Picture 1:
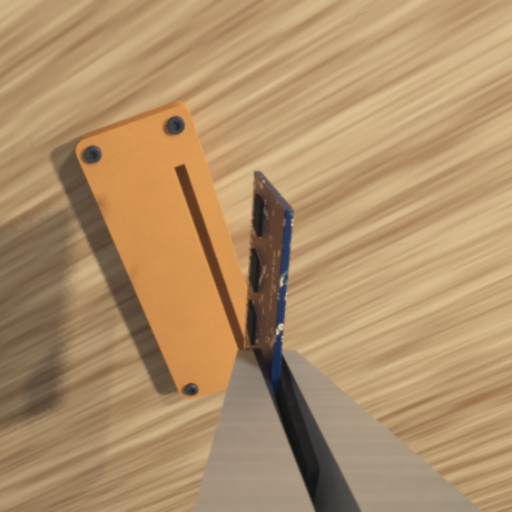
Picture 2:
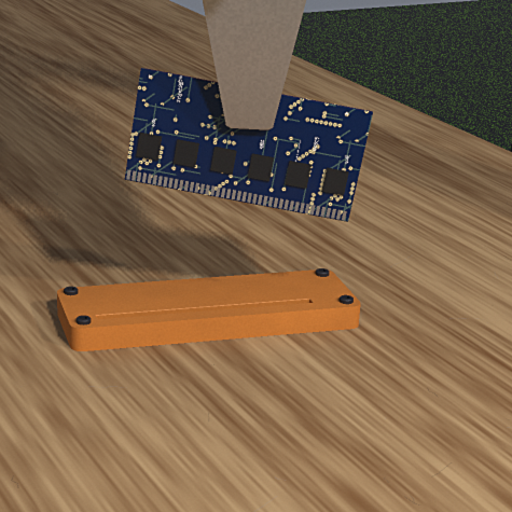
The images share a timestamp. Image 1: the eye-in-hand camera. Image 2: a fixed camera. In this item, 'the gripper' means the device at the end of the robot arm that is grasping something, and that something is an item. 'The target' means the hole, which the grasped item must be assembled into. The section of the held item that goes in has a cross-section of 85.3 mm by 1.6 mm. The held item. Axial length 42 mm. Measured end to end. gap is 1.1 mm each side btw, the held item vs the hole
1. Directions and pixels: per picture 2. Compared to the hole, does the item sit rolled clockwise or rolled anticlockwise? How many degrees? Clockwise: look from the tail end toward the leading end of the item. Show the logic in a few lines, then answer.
Across its leading end, its midline runs from (130, 180) to (342, 220)
Matched to the hole, that would run from (131, 191) to (336, 208)
So it's rolled about 19° clockwise
Answer: 19° clockwise

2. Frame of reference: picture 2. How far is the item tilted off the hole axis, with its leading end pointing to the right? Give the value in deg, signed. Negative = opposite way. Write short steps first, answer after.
Leading end at (236, 200)
20 mm back along its center line: (246, 148)
If it were straight, that would be at (238, 148)
The difference has a component of 7.5 px to the right
At about 2.72 px/mm, that's 7.5 / 2.72 = 2.8 mm
Its tail end leans asin(2.8 / 20) = 8° that way, so its leading end points to the left
Answer: -8

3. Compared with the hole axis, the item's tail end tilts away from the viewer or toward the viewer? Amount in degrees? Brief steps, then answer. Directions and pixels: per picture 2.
Leading end at (236, 200)
20 mm back along its center line: (246, 148)
If it were straight, that would be at (238, 148)
The difference has a component of 0.5 px away from the viewer
At about 0.79 px/mm, that's 0.5 / 0.79 = 0.6 mm
Its tail end leans asin(0.6 / 20) = 2° that way, so its leading end points toward the viewer
Answer: 2° away

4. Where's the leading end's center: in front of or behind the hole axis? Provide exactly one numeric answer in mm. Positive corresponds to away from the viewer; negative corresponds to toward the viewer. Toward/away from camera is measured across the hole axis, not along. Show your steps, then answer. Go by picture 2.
Picture 2: leading end at (236, 200), hole at (206, 308)
Picture 1: leading end at (248, 320), hole at (215, 272)
Let g be the gap along the axis, d the offset away from picture 2's camera, and s the offset to the right in picture 2
s ≈ 10.0 mm
In picture 2 it looks 40.8 mm out along the axis: 0.92 g + 0.4 d = 40.8
In picture 1 it looks 6.2 mm across the axis (right is positive): -0.99 d + 0.16 s = 6.2
Solving: g = 46.4 mm, d = -4.6 mm
Answer: -4.6
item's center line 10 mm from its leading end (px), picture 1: (252, 337)
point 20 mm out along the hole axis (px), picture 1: (221, 301)
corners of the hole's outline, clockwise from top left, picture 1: (173, 168), (184, 164), (251, 360), (242, 362)
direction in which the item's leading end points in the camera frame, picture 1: [0.04, -0.31, 0.95]
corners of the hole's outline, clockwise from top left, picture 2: (96, 315), (309, 298), (312, 302), (97, 319)
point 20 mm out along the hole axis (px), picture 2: (207, 261)
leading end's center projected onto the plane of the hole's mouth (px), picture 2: (231, 314)
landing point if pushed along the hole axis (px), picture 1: (228, 248)

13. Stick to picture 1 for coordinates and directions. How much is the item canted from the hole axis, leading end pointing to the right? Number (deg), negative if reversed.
0
